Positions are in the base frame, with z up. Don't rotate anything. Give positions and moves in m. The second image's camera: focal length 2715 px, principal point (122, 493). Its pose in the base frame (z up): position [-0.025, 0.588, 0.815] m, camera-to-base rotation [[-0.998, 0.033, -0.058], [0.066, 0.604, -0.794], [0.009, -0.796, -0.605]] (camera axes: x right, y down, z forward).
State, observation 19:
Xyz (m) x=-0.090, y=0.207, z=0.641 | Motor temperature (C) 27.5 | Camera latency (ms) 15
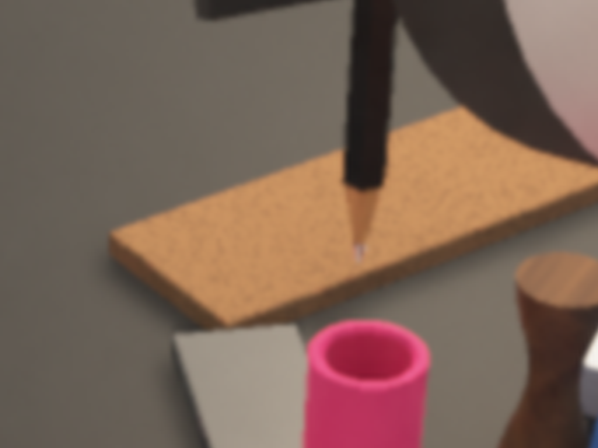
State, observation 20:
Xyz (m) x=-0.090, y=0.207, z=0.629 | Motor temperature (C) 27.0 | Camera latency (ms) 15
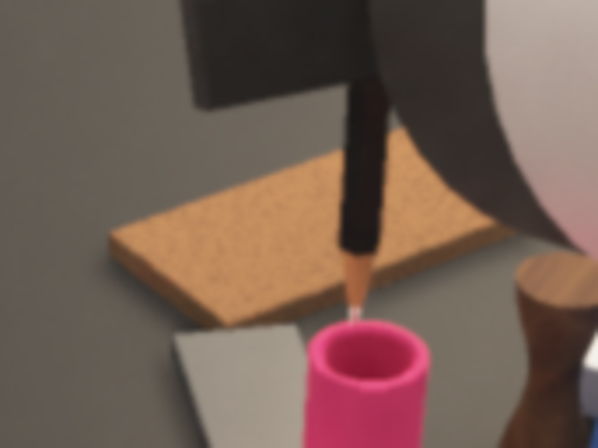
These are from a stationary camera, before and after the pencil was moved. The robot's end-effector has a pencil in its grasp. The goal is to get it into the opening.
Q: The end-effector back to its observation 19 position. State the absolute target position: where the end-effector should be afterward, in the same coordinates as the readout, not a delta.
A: x=-0.090, y=0.207, z=0.641
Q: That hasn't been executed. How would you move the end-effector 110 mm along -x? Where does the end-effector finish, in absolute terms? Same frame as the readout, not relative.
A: x=-0.200, y=0.207, z=0.629
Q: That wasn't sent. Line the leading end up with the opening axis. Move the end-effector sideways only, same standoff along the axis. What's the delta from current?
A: x=-0.002, y=0.005, z=0.000
